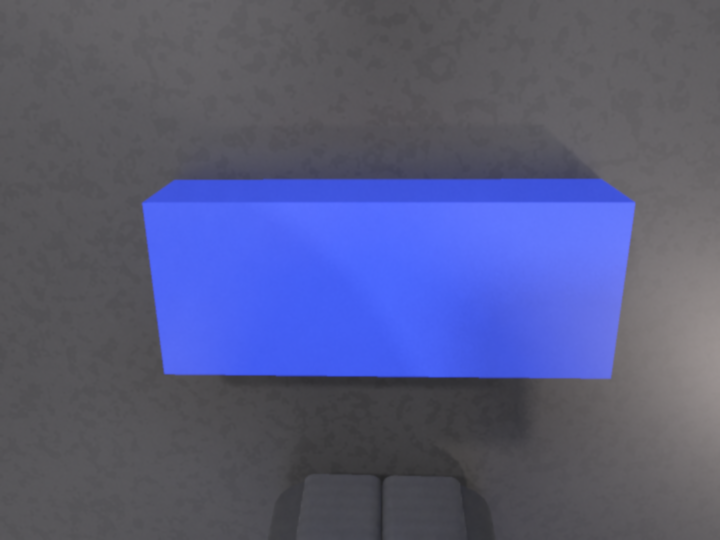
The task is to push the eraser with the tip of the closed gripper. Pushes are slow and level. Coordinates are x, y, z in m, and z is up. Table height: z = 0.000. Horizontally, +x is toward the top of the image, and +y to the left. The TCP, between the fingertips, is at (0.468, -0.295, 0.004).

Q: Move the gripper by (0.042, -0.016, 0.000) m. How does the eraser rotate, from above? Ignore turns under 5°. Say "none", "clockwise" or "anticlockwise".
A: anticlockwise

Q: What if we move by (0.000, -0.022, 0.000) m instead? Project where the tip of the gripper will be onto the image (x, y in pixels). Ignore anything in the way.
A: (529, 532)
